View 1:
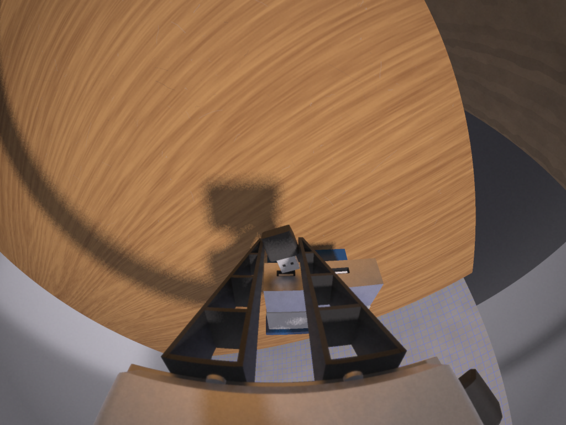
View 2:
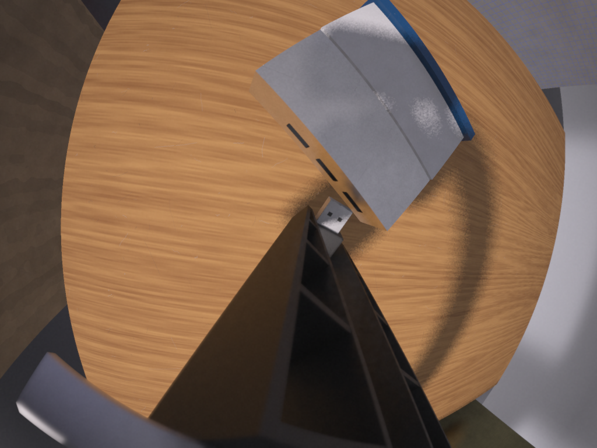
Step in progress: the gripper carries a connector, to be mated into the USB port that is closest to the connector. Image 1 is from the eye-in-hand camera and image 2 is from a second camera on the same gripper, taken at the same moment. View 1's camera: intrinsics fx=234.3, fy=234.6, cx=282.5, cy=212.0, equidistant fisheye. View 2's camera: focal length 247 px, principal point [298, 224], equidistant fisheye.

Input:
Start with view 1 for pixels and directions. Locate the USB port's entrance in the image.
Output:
[286, 273]
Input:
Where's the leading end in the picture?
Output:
[290, 269]
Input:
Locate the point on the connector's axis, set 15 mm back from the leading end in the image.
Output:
[283, 250]
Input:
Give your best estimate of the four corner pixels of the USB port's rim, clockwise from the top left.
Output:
[276, 270], [295, 269], [295, 276], [276, 276]
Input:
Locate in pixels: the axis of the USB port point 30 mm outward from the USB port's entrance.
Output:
[286, 243]
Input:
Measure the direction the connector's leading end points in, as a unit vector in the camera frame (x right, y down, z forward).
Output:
[0.33, 0.87, 0.37]
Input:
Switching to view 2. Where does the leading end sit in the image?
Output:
[341, 204]
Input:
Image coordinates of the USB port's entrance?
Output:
[352, 202]
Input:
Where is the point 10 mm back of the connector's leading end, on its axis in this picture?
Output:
[328, 222]
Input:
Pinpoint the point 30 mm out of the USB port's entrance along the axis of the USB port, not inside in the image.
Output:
[304, 251]
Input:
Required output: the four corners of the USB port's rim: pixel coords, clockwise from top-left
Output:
[341, 191], [346, 192], [363, 213], [357, 211]
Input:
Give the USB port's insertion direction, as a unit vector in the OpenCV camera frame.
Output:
[0.71, -0.70, 0.08]
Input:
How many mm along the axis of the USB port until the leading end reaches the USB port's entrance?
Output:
5 mm
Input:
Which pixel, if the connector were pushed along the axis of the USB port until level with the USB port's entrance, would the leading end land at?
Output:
[348, 196]
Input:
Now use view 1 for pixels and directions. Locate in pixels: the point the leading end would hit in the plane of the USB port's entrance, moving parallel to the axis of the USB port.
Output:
[290, 273]
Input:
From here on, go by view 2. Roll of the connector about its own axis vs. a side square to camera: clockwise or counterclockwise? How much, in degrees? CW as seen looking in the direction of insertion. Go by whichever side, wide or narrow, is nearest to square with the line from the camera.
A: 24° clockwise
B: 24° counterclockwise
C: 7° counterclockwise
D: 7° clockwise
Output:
A
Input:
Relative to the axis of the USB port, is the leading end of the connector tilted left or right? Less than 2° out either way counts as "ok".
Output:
Left
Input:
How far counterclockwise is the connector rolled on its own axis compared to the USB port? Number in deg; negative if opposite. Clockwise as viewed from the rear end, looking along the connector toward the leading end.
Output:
0
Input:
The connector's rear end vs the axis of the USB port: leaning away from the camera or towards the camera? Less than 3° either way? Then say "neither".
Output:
Away
